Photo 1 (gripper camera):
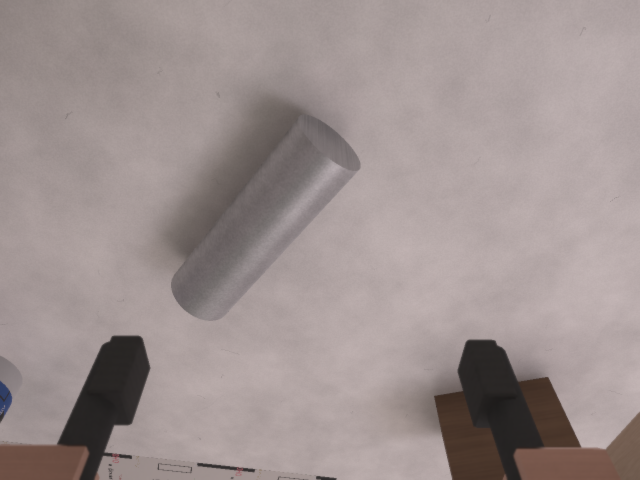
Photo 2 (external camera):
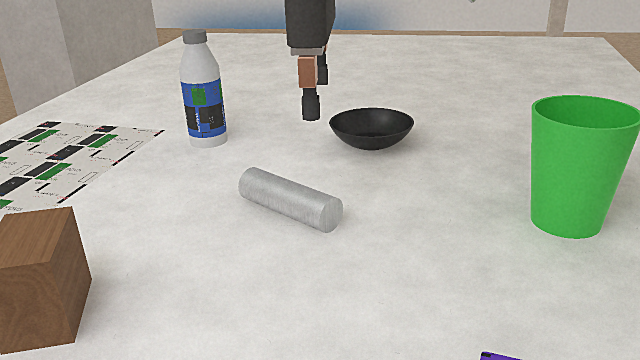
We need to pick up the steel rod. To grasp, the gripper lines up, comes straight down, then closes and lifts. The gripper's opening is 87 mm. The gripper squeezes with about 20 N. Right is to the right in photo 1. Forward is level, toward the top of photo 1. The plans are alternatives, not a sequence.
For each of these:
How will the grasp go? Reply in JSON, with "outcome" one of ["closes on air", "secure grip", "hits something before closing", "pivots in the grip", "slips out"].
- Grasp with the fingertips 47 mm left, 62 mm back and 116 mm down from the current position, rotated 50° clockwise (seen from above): {"outcome": "pivots in the grip"}
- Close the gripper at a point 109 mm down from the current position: {"outcome": "slips out"}
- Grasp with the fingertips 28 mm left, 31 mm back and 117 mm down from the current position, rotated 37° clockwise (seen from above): {"outcome": "secure grip"}
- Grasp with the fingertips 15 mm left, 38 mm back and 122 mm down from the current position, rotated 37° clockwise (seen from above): {"outcome": "secure grip"}
